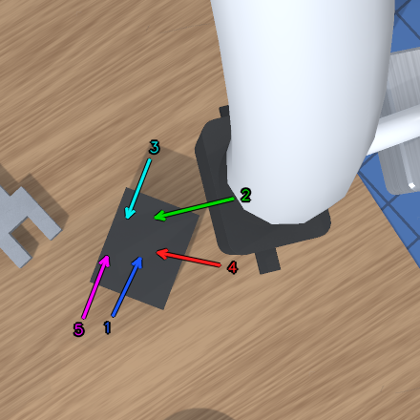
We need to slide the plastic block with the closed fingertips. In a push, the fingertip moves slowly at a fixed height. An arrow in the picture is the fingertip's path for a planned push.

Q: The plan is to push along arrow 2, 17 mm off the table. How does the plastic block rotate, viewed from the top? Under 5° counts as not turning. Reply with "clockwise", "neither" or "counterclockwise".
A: counterclockwise
